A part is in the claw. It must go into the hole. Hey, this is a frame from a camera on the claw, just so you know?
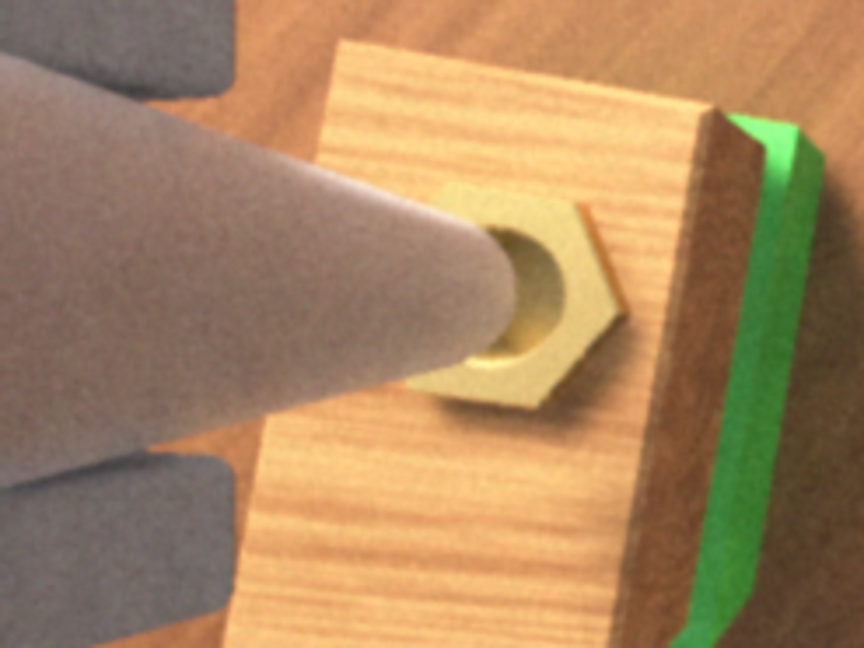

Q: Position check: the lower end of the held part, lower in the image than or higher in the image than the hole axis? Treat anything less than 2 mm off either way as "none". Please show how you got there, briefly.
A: Leading end at x=424, y=291, hole at x=491, y=295
Gap along the axis ≈ 23.2 mm
Pushed straight in, it lands at x=522, y=292
Its miss has a component of 3.4 px up in the image
Scale that way ≈ 7.63 px/mm
Offset = 3.4 / 7.63 = 0.4 mm
So: none
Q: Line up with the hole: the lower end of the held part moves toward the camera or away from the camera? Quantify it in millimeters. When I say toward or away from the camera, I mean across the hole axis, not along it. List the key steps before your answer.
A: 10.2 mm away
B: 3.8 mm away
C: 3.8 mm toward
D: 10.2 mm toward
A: Leading end at x=424, y=291, hole at x=491, y=295
Gap along the axis ≈ 23.2 mm
Pushed straight in, it lands at x=522, y=292
Its miss has a component of 31.5 px toward the camera
Scale that way ≈ 8.24 px/mm
Offset = 31.5 / 8.24 = 3.8 mm
So: B
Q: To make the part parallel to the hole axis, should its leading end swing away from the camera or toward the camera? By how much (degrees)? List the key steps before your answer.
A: If it were straight, the part would be seen about 27° from end-on
It's seen about 12° from end-on
Its back end leans 27 - 12 = 15° toward the camera, so its leading end points away from the camera
So: toward, 15°
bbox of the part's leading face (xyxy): [326, 212, 516, 370]
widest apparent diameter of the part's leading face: 190 px
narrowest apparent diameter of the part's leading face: 157 px
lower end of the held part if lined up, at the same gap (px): x=385, y=295
